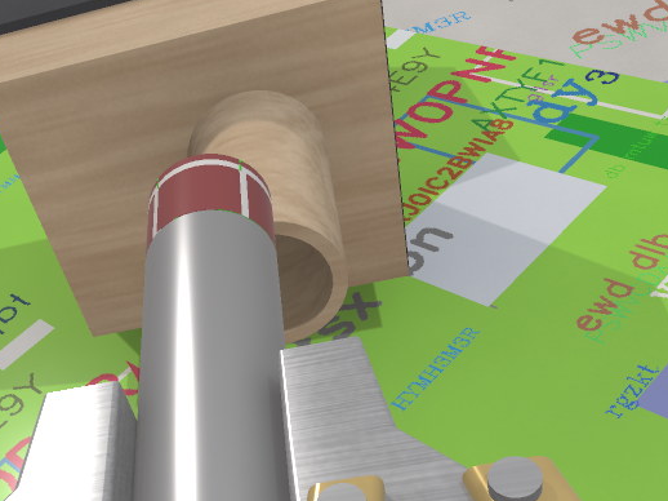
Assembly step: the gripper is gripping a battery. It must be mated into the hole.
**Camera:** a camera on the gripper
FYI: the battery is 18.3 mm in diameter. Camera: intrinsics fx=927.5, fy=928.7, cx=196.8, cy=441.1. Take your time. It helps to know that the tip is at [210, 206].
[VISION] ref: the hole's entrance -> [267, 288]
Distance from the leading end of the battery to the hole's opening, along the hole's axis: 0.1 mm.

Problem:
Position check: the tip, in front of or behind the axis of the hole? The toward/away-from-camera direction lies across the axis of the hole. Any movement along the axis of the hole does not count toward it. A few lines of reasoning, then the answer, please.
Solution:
Tip at [210, 206], hole at [267, 288]
Gap along the axis ≈ 0.1 mm
Pushed straight in, it lands at [210, 206]
Its miss has a component of 85.2 px toward the viewer
Scale that way ≈ 5.23 px/mm
Offset = 85.2 / 5.23 = 16.3 mm
Answer: in front
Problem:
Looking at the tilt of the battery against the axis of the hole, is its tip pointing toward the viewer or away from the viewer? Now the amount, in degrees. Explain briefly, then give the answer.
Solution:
Tip at [210, 206]
50 mm back along its center line: [215, 468]
If it were straight, that would be at [215, 468]
The difference has a component of 0.0 px away from the viewer
At about 5.59 px/mm, that's 0.0 / 5.59 = 0.0 mm
Its rear end leans asin(0.0 / 50) = 0° that way
Answer: 0°
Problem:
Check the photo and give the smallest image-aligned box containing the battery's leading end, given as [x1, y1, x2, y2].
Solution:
[148, 152, 271, 256]
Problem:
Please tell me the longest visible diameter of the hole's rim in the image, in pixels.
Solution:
131 px
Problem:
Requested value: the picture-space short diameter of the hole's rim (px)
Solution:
101 px
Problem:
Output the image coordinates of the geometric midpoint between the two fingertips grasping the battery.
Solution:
[213, 413]
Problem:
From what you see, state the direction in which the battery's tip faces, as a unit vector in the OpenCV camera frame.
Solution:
[0.00, -0.76, 0.65]
